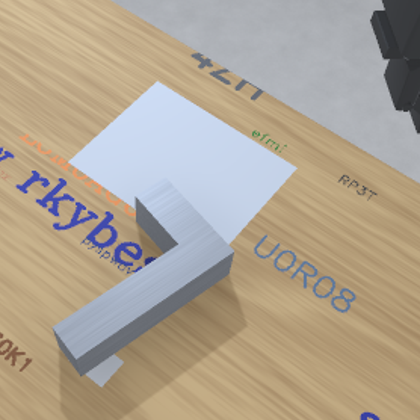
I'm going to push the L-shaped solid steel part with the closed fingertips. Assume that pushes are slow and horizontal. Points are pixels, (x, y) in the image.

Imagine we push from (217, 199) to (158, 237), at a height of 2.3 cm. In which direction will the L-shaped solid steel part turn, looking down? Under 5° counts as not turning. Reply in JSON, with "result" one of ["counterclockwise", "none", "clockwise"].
{"result": "counterclockwise"}

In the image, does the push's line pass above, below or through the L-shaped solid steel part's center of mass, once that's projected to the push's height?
Above it

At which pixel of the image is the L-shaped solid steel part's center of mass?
(153, 276)

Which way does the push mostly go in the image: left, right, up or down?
left
